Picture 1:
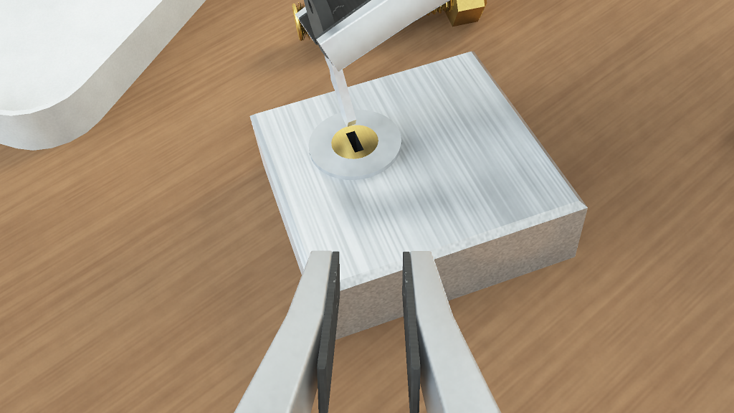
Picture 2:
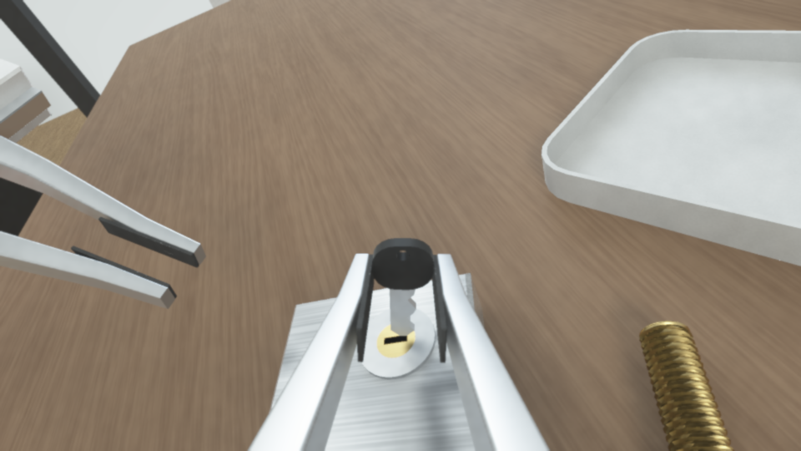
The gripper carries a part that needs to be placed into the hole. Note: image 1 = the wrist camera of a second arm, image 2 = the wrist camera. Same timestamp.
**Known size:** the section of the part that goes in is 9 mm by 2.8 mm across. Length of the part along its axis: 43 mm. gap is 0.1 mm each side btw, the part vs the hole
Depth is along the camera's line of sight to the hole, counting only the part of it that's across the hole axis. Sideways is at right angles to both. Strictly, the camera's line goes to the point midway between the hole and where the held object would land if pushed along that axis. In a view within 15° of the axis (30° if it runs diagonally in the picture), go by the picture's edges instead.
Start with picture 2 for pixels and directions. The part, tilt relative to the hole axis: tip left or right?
left
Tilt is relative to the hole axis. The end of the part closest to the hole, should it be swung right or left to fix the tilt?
It should be swung right.
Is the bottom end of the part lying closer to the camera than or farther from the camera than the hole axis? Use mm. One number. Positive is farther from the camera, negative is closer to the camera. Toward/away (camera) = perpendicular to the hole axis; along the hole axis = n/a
-2.1
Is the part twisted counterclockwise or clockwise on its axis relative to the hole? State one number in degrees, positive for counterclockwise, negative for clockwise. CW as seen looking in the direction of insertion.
1.5
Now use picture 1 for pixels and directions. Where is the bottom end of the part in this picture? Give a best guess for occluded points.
(350, 123)
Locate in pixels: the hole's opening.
(354, 141)
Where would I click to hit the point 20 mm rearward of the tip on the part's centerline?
(334, 66)
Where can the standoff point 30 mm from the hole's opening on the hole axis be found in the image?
(345, 67)
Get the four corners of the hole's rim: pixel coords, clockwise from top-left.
(345, 133), (354, 130), (363, 150), (354, 152)
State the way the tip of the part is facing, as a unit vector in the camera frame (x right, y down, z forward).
[0.23, 0.80, 0.56]
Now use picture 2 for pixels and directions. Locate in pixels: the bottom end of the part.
(403, 332)
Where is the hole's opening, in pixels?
(395, 339)
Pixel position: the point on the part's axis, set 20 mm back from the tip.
(403, 294)
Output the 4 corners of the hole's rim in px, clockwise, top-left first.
(384, 337), (407, 334), (407, 341), (383, 345)
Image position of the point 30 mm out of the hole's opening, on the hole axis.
(366, 289)
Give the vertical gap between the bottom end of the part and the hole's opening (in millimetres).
4.0
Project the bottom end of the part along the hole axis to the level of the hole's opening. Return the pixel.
(406, 338)
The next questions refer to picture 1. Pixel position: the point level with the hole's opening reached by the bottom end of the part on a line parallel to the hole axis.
(351, 132)
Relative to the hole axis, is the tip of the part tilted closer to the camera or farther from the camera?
closer
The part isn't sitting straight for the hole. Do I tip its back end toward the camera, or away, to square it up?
Toward
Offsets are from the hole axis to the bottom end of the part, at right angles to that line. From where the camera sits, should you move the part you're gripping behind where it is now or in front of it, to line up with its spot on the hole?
In front
